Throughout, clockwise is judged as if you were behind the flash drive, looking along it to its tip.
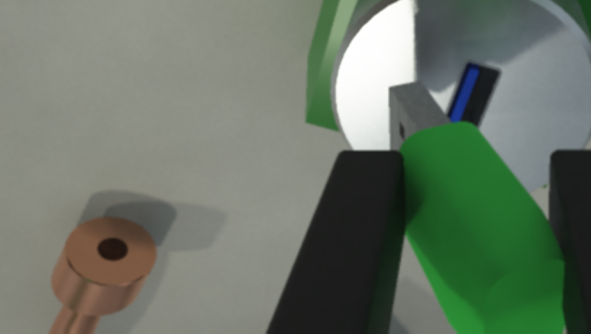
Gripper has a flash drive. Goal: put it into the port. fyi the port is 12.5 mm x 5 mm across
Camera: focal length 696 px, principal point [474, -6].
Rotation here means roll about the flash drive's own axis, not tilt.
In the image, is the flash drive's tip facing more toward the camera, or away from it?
away
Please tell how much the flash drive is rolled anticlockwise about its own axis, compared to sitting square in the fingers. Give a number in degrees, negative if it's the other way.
-2
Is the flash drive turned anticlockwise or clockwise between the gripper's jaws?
clockwise
